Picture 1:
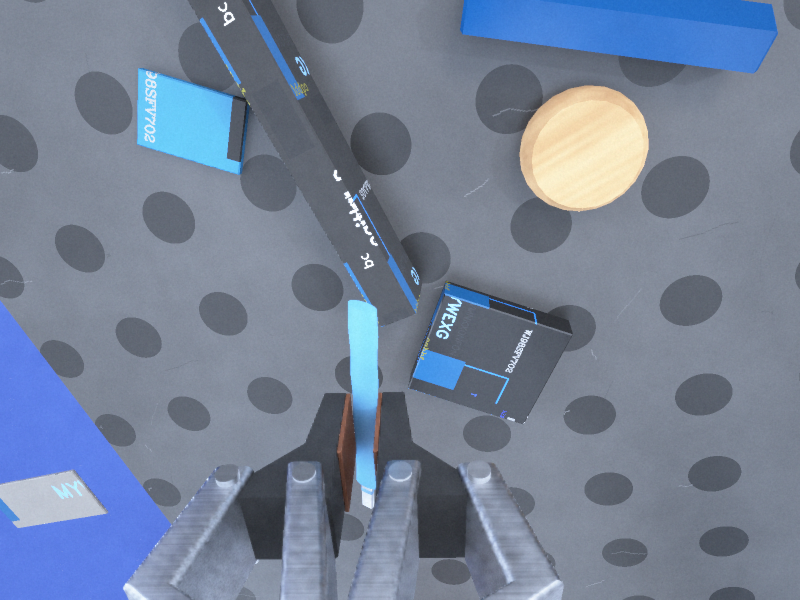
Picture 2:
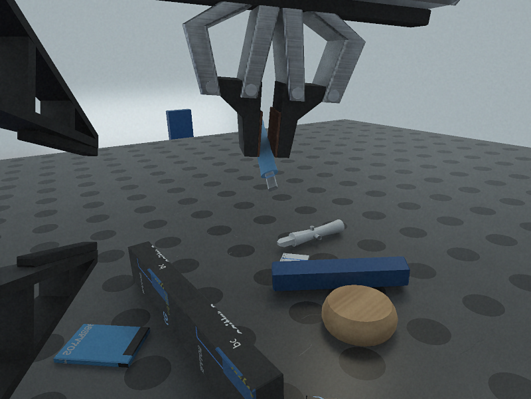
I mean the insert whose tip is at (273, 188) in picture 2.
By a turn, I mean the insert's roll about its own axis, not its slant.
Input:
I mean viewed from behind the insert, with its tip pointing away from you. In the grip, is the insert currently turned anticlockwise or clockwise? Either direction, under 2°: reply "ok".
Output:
clockwise
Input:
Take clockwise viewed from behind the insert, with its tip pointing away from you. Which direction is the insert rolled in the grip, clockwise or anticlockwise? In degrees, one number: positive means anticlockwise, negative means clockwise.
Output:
-26
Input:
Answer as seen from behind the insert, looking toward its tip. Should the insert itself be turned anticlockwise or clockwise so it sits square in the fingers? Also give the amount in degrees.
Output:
anticlockwise, 26°
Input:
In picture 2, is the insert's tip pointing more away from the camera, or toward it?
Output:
toward
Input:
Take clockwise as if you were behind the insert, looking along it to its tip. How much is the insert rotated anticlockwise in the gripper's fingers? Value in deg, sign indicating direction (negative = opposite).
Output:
-26
